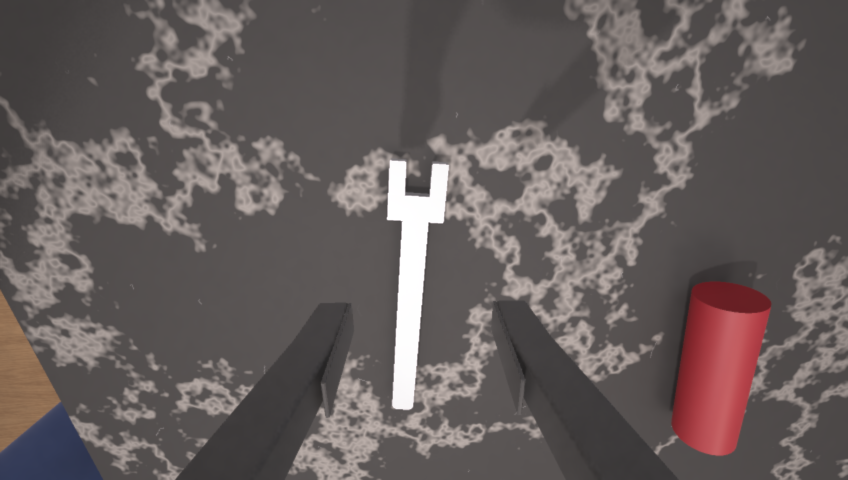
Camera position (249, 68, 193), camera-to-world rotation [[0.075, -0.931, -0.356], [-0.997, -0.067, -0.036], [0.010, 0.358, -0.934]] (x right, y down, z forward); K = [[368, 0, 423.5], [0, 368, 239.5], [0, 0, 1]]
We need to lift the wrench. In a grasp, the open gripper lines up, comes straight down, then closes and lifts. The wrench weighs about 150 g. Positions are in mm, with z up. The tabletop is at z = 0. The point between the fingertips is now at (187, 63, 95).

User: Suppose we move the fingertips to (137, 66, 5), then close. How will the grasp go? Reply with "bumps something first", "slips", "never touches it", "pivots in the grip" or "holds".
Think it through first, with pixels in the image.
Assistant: Open fingertips: (372, 303) and (445, 302)
Their height above the table: 5 mm
Way in: clear.
The fingers overlap it by 3 mm from their tips.
Width at the pads: 13 mm
Once gripped, the pads press on it head-on.
Weight: about 150 g
Center of mass: (410, 287), 9 mm horizontally from the middle of where it's gripped
The pads can hold that.
Answer: holds
